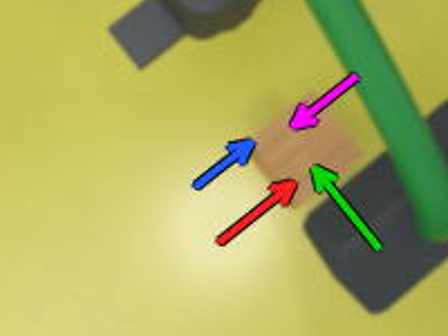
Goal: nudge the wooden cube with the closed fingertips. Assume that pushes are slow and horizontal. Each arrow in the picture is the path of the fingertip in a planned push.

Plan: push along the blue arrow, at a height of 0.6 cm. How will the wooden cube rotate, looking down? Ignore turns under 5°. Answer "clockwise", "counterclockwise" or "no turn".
clockwise
